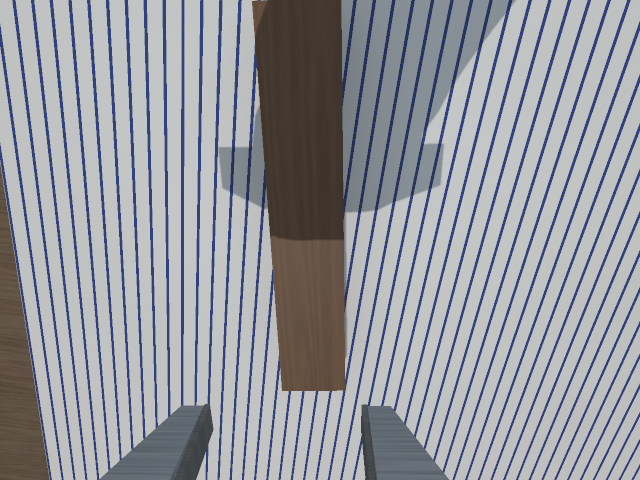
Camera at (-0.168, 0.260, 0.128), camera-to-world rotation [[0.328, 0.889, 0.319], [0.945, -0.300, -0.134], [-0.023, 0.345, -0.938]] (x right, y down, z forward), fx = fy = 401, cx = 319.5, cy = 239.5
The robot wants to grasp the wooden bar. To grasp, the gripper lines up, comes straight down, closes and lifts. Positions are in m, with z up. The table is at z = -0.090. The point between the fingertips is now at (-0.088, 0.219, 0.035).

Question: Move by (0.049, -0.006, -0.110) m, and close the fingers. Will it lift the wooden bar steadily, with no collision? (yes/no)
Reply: no

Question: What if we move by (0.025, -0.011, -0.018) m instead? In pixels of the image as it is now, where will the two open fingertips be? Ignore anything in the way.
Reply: (226, 435) and (348, 436)

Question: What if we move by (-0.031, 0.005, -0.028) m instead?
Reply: (211, 280) and (343, 280)

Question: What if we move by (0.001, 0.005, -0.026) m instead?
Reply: (245, 360) and (369, 360)

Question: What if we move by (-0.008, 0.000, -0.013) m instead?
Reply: (213, 366) and (350, 366)

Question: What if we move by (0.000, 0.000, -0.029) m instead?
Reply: (234, 355) and (355, 355)

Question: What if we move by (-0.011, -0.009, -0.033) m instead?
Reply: (203, 332) and (323, 331)

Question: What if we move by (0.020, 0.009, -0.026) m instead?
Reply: (275, 397) and (395, 397)

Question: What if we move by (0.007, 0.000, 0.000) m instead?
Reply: (221, 433) and (367, 433)
